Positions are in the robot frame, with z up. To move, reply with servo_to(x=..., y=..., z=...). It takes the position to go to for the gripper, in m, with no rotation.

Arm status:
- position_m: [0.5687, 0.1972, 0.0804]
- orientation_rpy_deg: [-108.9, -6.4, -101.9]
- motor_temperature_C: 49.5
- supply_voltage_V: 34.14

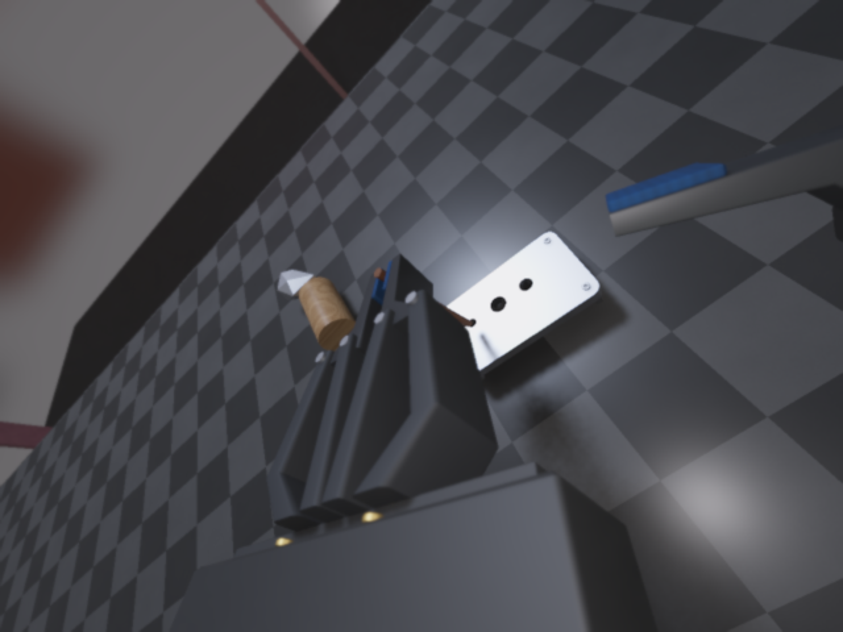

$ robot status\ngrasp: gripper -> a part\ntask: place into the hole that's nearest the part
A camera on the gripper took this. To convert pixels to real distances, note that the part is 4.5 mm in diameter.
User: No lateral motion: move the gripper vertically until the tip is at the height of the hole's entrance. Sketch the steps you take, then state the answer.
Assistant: Now at [0.5687, 0.1972, 0.0804]
Move by [0.0000, 0.0000, -0.0086]
x: 0.5687 + 0.0000 = 0.5687
y: 0.1972 + 0.0000 = 0.1972
z: 0.0804 - 0.0086 = 0.0718
Answer: servo_to(x=0.5687, y=0.1972, z=0.0718)
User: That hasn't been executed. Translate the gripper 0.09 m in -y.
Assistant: servo_to(x=0.5687, y=0.1072, z=0.0804)
